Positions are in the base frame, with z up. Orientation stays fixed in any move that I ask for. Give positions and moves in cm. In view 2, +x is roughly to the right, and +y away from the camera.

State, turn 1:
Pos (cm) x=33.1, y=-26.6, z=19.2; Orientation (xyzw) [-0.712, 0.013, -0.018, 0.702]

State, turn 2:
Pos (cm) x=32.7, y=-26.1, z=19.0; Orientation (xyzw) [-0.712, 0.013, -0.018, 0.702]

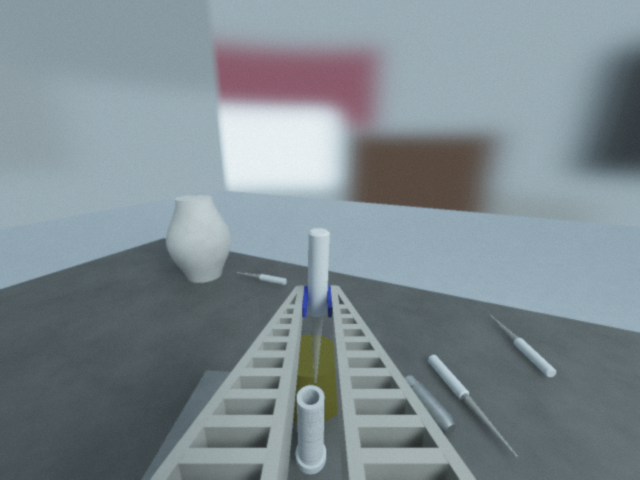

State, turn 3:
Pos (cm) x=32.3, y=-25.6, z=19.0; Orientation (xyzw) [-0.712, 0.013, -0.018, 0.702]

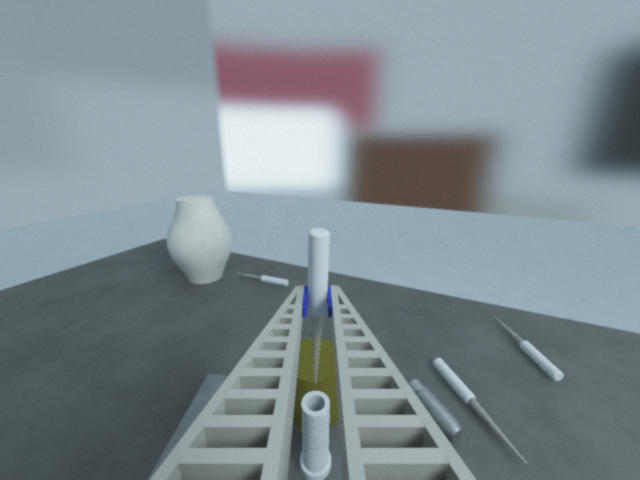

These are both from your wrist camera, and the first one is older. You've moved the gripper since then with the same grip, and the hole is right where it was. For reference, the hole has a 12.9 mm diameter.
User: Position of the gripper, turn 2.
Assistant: x=32.7, y=-26.1, z=19.0
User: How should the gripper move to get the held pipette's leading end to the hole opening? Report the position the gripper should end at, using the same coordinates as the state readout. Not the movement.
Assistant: x=32.3, y=-25.4, z=17.0
